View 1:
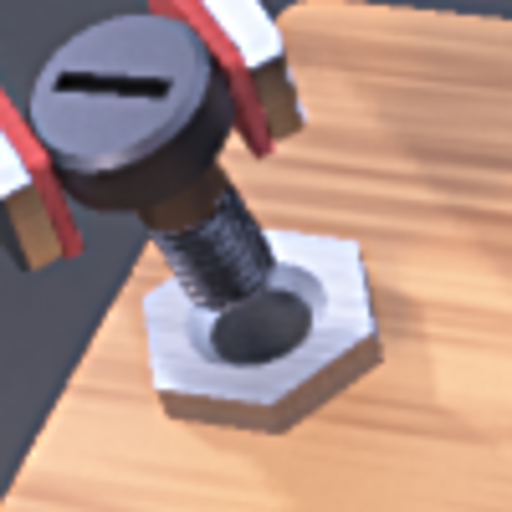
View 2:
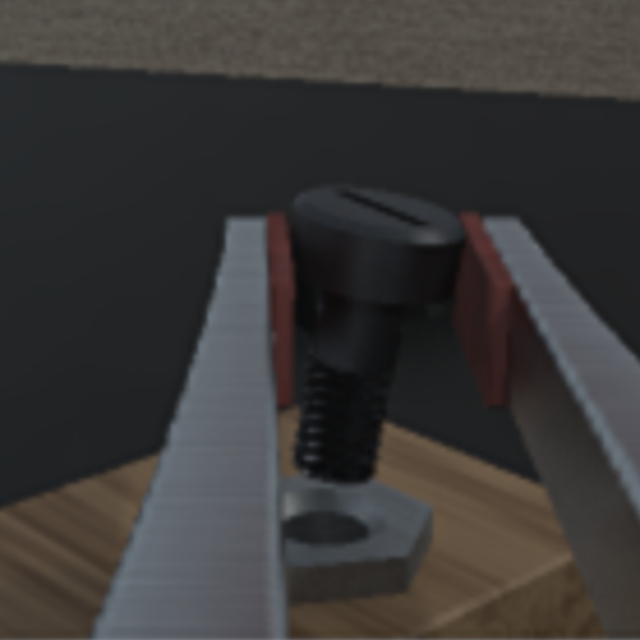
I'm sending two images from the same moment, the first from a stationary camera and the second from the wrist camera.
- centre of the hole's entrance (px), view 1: (256, 314)
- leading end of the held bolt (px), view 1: (232, 274)
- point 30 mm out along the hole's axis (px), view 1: (179, 102)
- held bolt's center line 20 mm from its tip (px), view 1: (155, 153)
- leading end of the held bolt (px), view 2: (332, 468)
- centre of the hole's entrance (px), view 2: (324, 515)
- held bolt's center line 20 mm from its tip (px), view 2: (363, 302)
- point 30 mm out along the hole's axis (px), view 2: (328, 266)
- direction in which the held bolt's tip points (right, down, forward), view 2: [-0.16, 0.95, 0.28]
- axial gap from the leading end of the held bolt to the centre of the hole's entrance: 6.1 mm
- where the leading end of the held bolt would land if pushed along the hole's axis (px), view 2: (331, 517)
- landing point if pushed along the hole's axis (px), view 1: (247, 316)
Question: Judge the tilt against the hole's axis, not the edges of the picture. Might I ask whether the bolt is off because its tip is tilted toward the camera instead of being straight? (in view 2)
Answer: Yes
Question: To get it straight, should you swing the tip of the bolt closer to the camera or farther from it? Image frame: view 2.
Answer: farther
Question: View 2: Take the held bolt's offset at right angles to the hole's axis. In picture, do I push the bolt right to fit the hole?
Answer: No
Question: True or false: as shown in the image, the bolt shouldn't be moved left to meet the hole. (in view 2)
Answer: False
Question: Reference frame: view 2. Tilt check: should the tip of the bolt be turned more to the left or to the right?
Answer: right
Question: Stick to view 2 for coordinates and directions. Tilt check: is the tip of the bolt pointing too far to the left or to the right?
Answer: left
